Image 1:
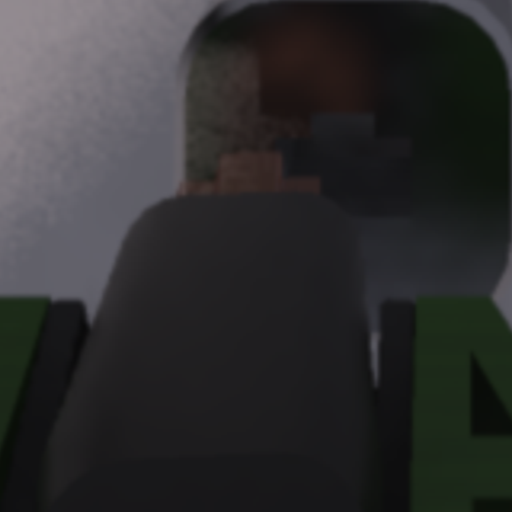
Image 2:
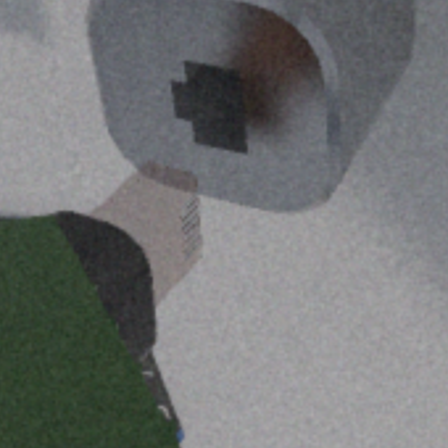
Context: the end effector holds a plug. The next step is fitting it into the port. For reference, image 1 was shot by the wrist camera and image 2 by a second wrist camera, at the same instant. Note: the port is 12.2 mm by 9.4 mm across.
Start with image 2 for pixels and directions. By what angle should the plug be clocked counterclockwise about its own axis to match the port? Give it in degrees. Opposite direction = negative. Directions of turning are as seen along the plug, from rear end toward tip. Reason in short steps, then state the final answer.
Across its tip, its midline runs from (144, 198) to (209, 218)
Matched to the port, that would run from (144, 198) to (209, 218)
So it's rolled about 0°
=> 0
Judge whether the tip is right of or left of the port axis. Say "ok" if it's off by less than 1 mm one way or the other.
right
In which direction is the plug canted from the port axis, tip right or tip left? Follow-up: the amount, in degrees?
right, 6°
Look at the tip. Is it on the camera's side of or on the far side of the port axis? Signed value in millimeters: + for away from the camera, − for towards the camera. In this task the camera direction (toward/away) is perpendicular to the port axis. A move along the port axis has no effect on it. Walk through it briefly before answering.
Image 2: tip at (176, 208), port at (216, 108)
Image 1: tip at (250, 219), port at (343, 177)
Let g be the gap along the axis, d the offset away from image 2's camera, and s the offset to the right in image 2
s ≈ 3.3 mm
In image 2 it looks 12.0 mm out along the axis: 0.7 g + 0.72 d - 0.01 s = 12.0
In image 1 it looks -7.0 mm across the axis (right is positive): -0.92 d - 0.4 s = -7.0
Solving: g = 10.8 mm, d = 6.2 mm
=> 6.2
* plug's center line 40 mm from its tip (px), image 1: (220, 451)
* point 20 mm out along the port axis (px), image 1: (325, 275)
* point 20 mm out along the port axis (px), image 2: (137, 211)
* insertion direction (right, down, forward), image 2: [0.54, -0.65, 0.53]
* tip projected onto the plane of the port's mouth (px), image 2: (216, 153)
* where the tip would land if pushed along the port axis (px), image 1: (266, 169)
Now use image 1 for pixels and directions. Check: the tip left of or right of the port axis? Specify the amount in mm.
left, 6.9 mm
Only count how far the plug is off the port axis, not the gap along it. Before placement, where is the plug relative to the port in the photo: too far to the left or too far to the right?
It's too far to the left.
